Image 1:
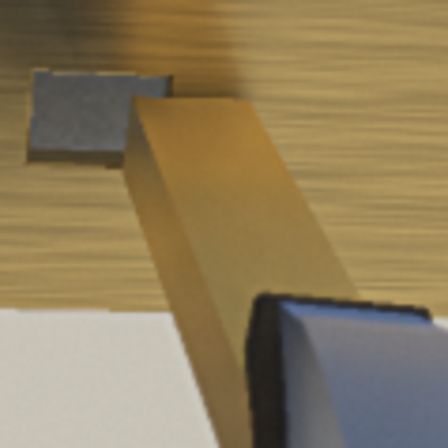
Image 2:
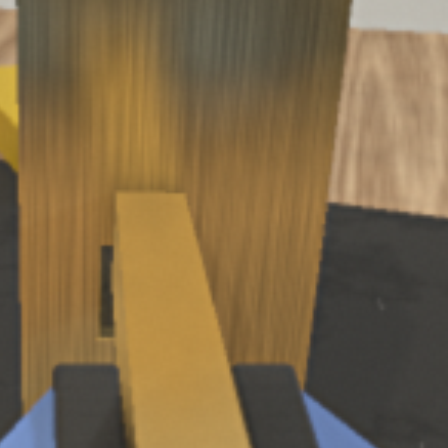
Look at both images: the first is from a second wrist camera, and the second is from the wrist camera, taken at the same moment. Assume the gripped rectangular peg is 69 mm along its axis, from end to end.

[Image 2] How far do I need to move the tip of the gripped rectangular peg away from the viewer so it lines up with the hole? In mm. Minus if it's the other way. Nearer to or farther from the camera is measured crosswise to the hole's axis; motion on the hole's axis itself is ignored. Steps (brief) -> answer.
Image 2: tip at (147, 235), hole at (138, 293)
Image 1: tip at (183, 134), hole at (97, 121)
Let g be the gap along the axis, d the offset away from image 2's camera, and s the offset to the right in image 2
s ≈ 2.1 mm
In image 2 it looks -6.6 mm out along the axis: 0.47 g + 0.88 d - 0.01 s = -6.6
In image 1 it looks 7.7 mm across the axis (right is positive): -1.0 d - 0.04 s = 7.7
Solving: g = 0.6 mm, d = -7.8 mm
Answer: 7.8

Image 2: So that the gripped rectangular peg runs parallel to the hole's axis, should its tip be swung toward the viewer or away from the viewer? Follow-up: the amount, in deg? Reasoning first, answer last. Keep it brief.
If it were straight, the gripped rectangular peg would be seen about 25° from end-on
It's seen about 21° from end-on
Its rear end leans 25 - 21 = 4° toward the viewer, so its tip points away from the viewer
Answer: 4° toward

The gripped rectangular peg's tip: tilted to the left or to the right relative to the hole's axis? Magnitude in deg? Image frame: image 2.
1° right

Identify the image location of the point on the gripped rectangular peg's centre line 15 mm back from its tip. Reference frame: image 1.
(219, 212)

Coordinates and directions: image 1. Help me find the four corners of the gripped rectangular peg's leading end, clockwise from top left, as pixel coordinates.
(134, 99), (240, 101), (230, 167), (127, 166)

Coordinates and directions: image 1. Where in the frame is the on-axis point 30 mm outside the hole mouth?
(127, 304)

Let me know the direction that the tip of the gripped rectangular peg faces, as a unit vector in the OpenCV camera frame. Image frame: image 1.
[-0.18, -0.54, 0.83]

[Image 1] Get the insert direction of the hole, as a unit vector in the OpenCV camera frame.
[-0.10, -0.56, 0.82]

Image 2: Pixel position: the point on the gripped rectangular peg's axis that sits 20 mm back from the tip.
(157, 304)

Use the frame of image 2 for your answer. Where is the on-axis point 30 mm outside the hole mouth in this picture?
(159, 435)

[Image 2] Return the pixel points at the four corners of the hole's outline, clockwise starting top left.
(102, 247), (179, 247), (174, 338), (100, 338)

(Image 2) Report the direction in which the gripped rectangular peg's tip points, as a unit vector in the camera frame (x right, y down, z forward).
[0.05, -0.41, 0.91]

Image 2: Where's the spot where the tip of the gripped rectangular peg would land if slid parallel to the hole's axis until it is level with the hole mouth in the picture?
(147, 233)

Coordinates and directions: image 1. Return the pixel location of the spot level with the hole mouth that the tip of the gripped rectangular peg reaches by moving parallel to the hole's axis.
(182, 131)

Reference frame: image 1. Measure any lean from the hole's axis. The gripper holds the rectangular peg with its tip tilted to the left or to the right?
The tip is tilted to the left.

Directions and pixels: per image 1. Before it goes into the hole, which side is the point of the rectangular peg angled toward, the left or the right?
It's angled toward the left.
